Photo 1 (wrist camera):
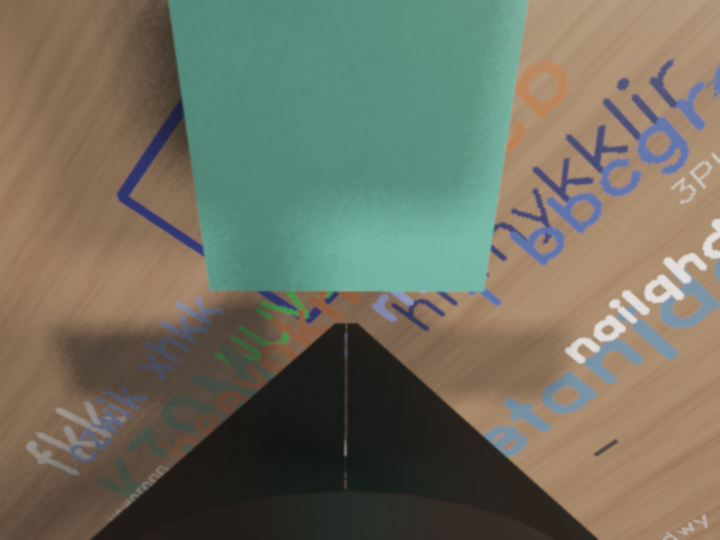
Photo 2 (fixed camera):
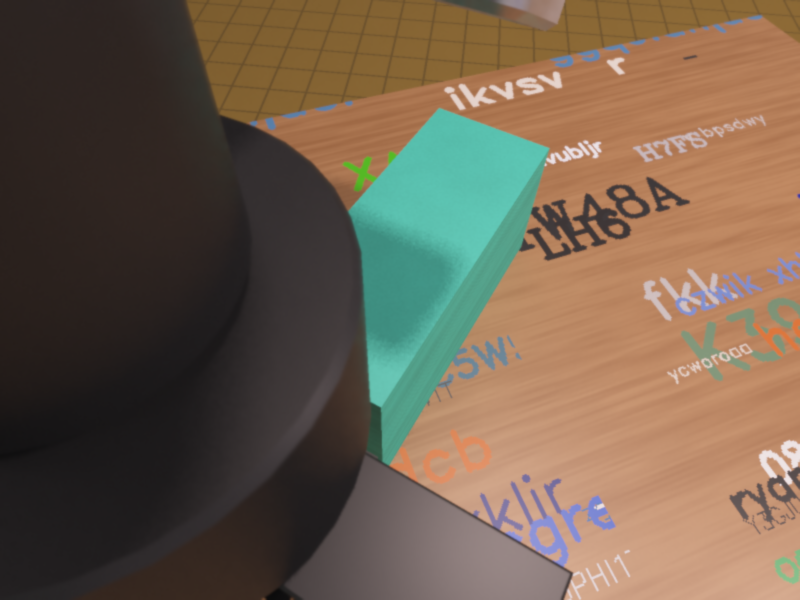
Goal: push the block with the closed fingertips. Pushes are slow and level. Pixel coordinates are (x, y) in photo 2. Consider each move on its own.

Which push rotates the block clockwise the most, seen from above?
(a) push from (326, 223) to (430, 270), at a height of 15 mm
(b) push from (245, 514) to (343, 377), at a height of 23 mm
(a)

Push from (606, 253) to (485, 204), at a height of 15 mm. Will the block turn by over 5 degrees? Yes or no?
Yes

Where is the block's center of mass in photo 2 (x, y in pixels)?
(413, 279)

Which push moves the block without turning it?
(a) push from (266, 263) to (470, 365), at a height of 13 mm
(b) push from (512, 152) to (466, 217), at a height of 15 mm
(b)

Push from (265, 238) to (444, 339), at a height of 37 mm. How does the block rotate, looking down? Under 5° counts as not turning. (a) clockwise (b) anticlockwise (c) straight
b

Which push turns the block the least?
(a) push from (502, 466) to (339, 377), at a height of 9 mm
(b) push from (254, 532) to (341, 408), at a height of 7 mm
(b)
